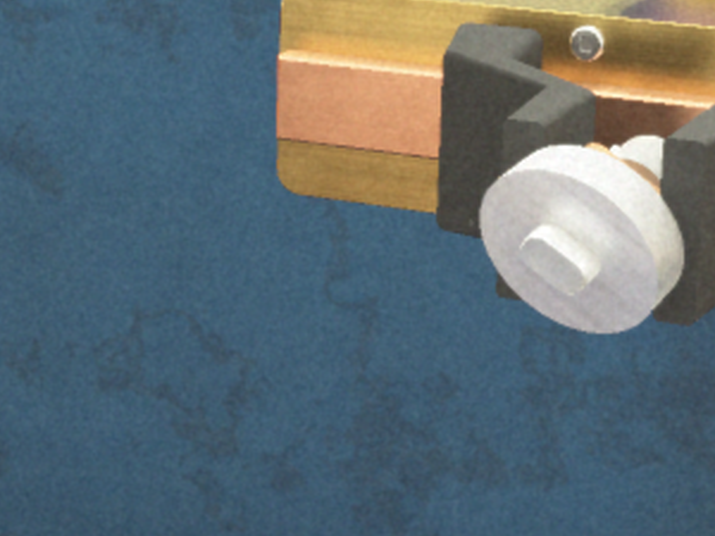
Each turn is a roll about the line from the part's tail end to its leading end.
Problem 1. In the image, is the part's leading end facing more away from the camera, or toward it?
Toward

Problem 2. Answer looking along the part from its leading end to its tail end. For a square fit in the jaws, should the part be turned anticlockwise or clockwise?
Anticlockwise

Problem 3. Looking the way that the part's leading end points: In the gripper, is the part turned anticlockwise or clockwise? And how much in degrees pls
32 deg anticlockwise

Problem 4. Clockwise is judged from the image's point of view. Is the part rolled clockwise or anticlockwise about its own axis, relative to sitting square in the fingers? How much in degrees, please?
32 deg clockwise
